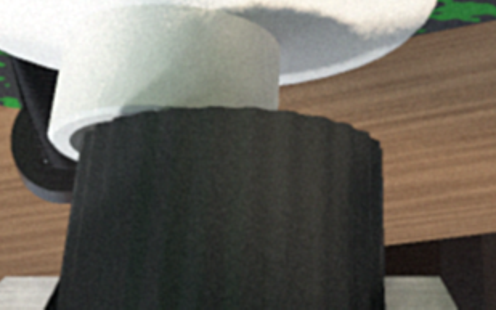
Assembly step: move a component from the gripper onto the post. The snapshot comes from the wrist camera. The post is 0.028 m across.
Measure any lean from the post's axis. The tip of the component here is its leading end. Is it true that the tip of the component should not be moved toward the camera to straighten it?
Yes
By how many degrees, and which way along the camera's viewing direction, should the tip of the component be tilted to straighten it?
2° away from the camera
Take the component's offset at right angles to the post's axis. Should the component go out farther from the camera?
Yes
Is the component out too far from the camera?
No
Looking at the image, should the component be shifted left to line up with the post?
Yes
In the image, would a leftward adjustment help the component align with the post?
Yes
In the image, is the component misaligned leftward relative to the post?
No
